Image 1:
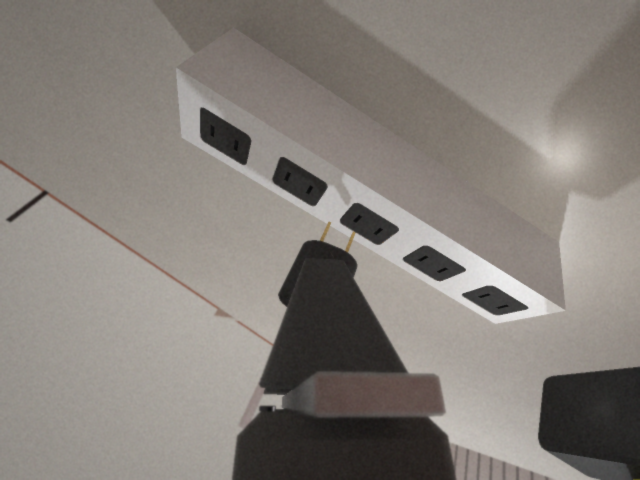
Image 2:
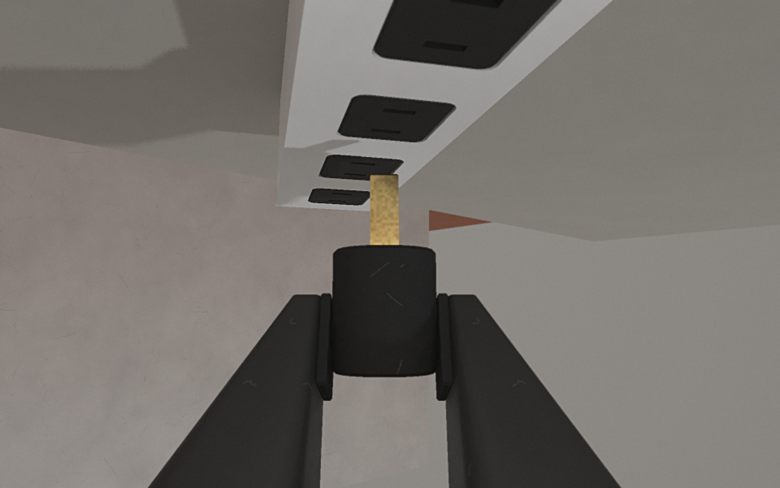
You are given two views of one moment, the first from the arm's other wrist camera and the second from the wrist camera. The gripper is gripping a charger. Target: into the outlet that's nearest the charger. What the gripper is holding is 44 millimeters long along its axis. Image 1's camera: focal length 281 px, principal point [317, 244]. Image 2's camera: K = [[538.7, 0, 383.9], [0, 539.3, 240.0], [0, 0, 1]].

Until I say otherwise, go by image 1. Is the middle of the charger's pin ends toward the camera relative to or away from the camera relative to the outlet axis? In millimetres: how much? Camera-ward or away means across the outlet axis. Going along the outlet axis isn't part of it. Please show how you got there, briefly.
Image 1: tip at [341, 229], outlet at [367, 225]
Image 2: tip at [384, 181], outlet at [392, 121]
Let g be the gap along the axis, d the offset away from image 1's camera, and s the offset to the right in image 1
s ≈ -11.6 mm
In image 1 it looks 6.6 mm out along the axis: 0.78 g + 0.63 d + 0.03 s = 6.6
In image 2 it looks -1.7 mm across the axis (right is positive): 1.0 d - 0.02 s = -1.7
Solving: g = 10.5 mm, d = -1.9 mm
Answer: Toward, 1.9 mm
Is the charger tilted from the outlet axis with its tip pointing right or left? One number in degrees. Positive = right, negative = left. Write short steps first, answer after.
Tip at [341, 229]
10 mm back along its center line: [334, 245]
If it were straight, that would be at [334, 245]
The difference has a component of 0.3 px right
At about 2.11 px/mm, that's 0.3 / 2.11 = 0.1 mm
Its rear end leans asin(0.1 / 10) = 1° that way, so its tip points left
Answer: -1
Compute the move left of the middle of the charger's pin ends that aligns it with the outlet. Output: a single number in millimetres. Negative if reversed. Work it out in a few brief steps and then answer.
Tip at [341, 229], outlet at [367, 225]
Gap along the axis ≈ 10.5 mm
Pushed straight in, it lands at [347, 214]
Its miss has a component of 22.6 px left
Scale that way ≈ 1.96 px/mm
Offset = 22.6 / 1.96 = 11.5 mm
Answer: -11.5
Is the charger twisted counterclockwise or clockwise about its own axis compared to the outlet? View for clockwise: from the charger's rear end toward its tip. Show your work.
Across its tip, its midline runs from [327, 224] to [354, 235]
Matched to the outlet, that would run from [328, 222] to [353, 236]
So it's rolled about 13° counterclockwise
Answer: Counterclockwise
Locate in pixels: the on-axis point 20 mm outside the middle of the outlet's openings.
[356, 255]
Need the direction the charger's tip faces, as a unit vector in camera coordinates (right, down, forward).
[0.36, -0.78, 0.51]
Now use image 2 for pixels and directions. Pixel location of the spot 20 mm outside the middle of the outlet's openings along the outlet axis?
[391, 212]
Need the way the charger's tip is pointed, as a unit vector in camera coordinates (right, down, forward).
[0.00, -0.99, 0.14]
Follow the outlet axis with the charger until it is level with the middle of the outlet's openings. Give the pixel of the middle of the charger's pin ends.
[385, 138]
